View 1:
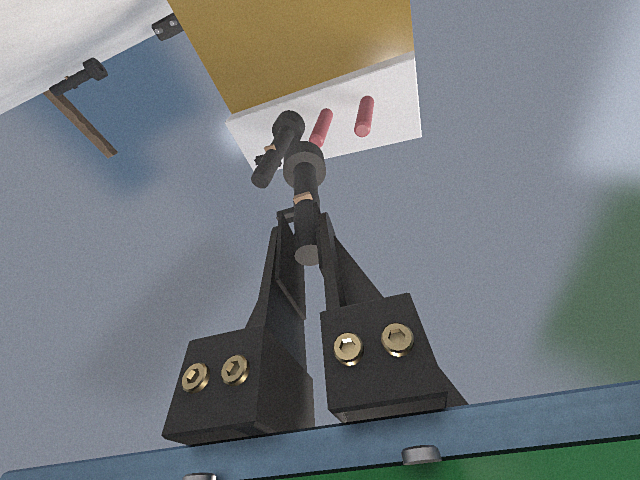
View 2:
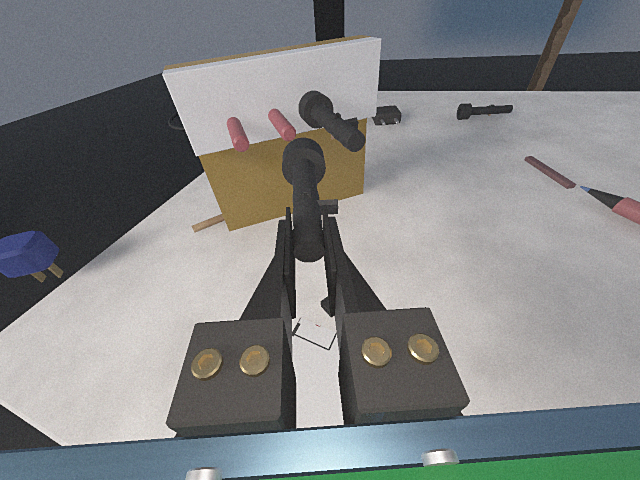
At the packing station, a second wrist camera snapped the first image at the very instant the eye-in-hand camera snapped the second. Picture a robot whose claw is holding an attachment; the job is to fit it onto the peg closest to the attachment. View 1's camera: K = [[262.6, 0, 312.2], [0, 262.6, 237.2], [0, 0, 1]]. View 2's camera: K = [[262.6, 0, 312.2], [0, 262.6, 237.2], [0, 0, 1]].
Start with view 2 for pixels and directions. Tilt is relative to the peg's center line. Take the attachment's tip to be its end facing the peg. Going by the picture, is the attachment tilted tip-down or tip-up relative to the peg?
tip-up
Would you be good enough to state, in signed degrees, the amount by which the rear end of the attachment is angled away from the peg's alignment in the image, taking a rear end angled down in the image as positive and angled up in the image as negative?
+2°
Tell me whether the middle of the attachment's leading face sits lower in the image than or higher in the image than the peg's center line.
Lower
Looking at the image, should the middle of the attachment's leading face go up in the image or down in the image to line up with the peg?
Up
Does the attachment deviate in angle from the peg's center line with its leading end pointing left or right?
Right
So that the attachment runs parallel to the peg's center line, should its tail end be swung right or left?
Right
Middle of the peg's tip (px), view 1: (315, 142)
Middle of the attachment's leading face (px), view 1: (303, 160)
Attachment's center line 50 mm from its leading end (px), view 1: (307, 223)
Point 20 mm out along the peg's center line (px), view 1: (308, 161)
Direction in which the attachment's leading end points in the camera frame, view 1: [-0.06, -0.68, 0.73]
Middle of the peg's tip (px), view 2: (289, 134)
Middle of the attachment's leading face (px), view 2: (303, 157)
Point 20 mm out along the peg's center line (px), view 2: (299, 147)
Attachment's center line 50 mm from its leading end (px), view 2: (307, 219)
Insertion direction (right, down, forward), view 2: [-0.33, -0.62, 0.71]
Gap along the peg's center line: 24.5 mm
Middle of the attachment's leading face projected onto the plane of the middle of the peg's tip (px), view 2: (290, 140)
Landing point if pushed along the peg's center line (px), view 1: (313, 136)
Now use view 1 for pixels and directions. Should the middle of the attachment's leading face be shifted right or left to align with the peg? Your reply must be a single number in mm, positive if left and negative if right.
-2.3
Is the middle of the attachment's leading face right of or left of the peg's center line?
Left
